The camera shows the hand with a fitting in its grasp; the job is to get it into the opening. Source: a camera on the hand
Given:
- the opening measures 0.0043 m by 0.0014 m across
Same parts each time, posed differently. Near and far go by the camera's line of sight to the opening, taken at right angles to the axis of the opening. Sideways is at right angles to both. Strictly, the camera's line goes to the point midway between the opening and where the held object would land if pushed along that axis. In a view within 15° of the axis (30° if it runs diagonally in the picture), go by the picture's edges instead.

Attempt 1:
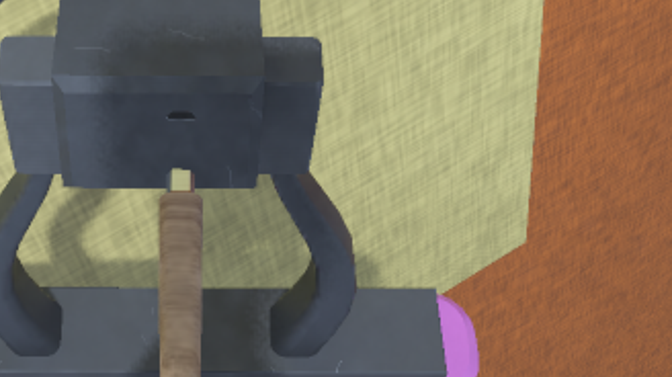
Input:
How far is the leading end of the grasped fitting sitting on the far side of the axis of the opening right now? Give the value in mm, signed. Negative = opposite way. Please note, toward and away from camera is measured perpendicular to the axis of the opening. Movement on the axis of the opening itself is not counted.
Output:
0.0
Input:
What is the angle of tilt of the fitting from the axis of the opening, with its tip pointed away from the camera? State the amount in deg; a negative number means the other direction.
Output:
0
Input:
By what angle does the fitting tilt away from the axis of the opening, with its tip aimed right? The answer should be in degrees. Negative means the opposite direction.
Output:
0
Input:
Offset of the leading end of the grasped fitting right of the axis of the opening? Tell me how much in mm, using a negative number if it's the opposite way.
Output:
0.0
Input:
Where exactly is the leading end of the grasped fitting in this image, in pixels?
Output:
(180, 172)
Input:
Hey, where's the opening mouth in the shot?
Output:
(181, 116)
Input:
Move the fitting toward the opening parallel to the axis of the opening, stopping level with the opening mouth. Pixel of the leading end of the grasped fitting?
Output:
(181, 116)

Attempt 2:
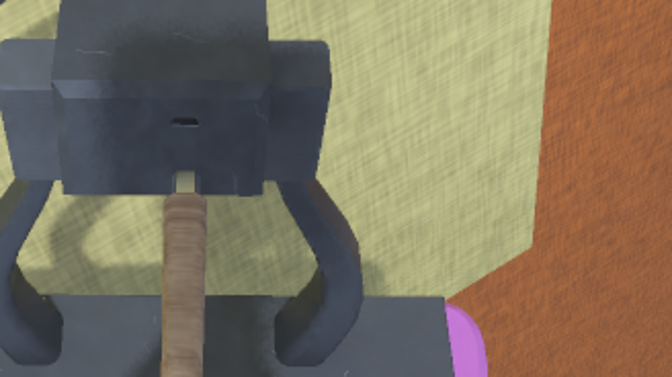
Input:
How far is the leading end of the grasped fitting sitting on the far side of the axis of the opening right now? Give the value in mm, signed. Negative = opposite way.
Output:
3.6
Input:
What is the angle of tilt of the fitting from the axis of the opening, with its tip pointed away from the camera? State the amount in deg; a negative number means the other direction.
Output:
0
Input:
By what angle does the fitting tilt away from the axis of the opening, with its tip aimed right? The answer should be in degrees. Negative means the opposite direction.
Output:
1
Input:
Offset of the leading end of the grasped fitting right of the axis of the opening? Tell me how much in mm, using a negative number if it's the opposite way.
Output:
0.2
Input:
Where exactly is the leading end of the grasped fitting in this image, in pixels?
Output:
(185, 173)
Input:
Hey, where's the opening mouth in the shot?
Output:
(184, 121)
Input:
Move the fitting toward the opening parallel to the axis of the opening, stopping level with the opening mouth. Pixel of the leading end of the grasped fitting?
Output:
(185, 139)

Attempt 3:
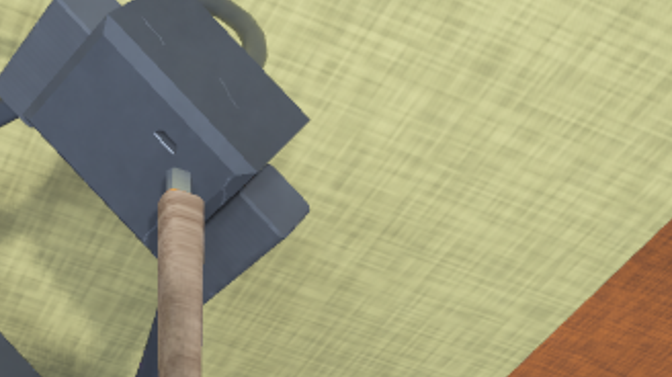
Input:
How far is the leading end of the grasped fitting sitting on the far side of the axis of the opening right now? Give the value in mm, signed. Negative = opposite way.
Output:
-0.4
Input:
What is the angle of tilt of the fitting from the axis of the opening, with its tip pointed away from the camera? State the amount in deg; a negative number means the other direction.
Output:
1
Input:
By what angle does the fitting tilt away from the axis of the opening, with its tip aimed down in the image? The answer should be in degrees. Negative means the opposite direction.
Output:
-33
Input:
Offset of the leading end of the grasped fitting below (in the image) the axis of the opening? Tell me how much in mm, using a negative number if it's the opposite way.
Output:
4.8
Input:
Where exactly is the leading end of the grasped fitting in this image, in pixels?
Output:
(180, 172)
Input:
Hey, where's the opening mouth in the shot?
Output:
(166, 140)
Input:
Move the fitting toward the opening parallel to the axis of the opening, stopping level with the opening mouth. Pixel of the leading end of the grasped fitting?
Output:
(189, 164)

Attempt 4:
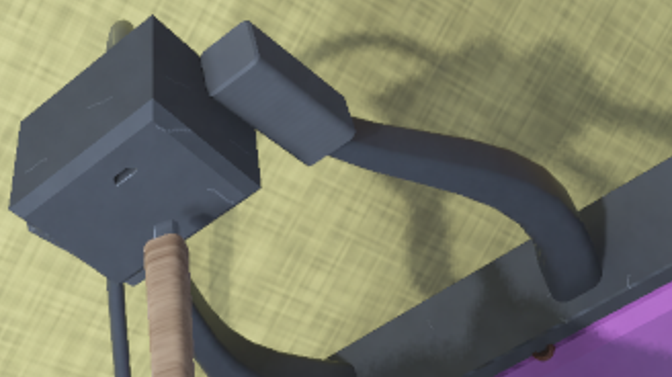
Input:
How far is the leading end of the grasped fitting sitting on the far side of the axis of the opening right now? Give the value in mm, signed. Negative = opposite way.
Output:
3.7
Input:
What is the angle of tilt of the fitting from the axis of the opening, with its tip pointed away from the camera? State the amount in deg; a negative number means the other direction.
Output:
7
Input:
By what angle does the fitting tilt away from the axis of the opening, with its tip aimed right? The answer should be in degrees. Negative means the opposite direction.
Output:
-1
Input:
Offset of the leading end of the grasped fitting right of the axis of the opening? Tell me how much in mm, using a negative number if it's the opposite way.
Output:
6.4
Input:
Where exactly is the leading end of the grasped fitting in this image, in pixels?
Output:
(165, 224)
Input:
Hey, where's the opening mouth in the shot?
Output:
(123, 175)
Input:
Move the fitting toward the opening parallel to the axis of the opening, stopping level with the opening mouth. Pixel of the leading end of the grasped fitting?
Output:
(164, 193)
